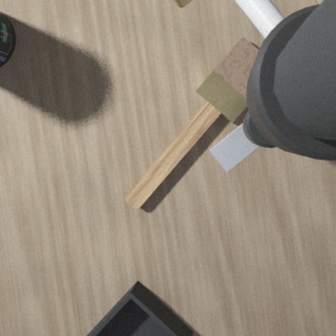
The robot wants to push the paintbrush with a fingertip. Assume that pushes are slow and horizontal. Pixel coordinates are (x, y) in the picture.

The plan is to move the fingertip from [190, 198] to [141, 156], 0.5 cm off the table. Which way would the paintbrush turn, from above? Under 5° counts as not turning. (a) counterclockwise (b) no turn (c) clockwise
c
